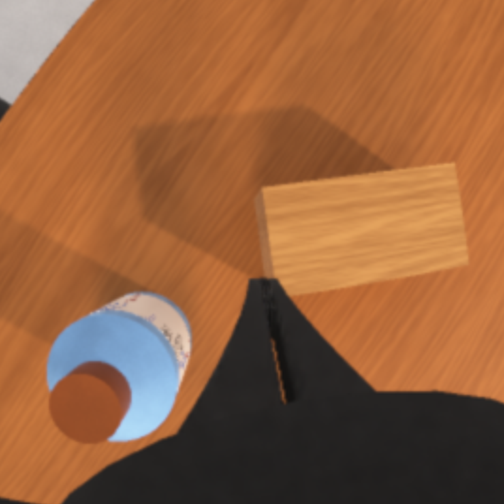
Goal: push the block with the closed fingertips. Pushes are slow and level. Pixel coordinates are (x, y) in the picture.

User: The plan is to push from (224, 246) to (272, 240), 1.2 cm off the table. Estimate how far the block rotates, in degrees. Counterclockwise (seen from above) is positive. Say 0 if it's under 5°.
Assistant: 0

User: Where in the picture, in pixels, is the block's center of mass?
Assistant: (354, 229)
